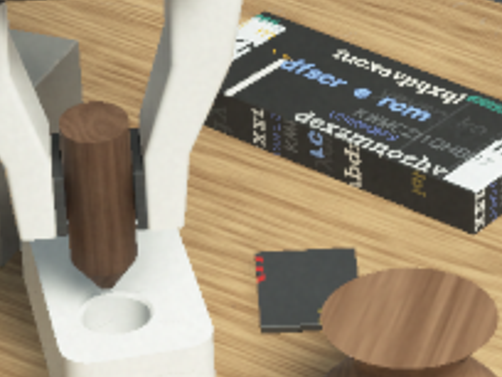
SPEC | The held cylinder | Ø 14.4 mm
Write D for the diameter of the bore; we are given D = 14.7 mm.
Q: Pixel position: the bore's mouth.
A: (116, 313)

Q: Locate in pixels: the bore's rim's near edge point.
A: (117, 332)

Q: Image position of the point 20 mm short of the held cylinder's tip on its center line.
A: (100, 213)

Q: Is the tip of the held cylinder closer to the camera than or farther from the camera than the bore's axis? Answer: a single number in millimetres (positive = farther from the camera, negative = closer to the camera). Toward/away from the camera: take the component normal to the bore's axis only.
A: 5.4

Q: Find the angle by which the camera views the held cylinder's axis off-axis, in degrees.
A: 49

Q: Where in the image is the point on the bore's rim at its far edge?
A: (114, 294)

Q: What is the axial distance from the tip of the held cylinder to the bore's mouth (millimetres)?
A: 4.2

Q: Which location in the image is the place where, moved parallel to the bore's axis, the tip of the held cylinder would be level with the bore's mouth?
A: (107, 299)

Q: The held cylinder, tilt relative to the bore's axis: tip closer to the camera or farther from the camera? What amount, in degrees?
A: 7° farther

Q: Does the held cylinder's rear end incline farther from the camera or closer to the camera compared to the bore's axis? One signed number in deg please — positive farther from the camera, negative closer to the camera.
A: -7
